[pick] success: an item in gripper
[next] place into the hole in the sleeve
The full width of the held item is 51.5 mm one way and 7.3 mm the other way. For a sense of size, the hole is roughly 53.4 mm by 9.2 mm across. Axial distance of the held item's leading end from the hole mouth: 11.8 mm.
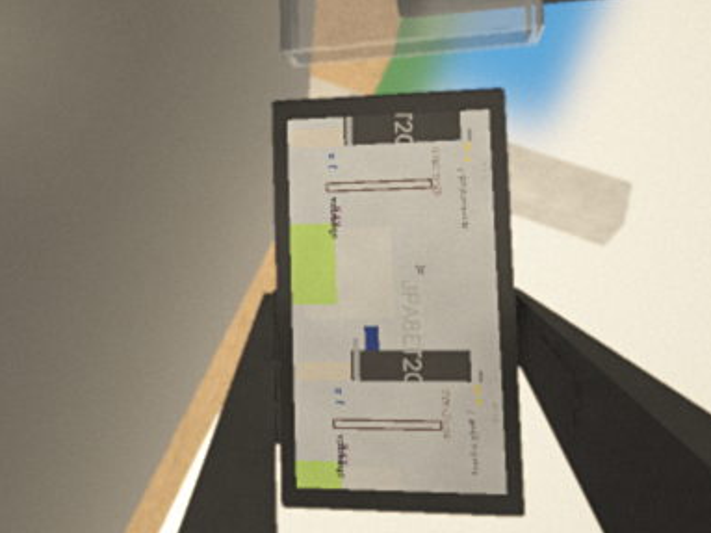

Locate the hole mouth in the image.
(407, 48)
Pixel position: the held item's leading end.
(384, 96)
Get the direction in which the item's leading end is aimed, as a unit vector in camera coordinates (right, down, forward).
[-0.02, -1.00, 0.07]
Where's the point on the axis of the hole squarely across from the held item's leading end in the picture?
(408, 97)
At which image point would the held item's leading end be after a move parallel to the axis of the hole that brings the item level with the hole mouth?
(383, 46)
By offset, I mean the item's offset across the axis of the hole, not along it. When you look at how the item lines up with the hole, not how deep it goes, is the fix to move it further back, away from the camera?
Yes
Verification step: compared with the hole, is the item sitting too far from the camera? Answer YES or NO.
NO
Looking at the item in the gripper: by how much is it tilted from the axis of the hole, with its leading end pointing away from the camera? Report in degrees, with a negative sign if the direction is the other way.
-0.7
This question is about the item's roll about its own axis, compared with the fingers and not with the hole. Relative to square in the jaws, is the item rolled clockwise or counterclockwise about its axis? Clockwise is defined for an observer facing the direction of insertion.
counterclockwise
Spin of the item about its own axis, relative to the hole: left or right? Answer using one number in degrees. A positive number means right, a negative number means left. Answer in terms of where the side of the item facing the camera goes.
+6.5
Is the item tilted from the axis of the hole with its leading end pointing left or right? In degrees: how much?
left, 0.3 deg
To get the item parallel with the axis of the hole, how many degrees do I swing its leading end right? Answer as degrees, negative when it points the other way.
+0.3
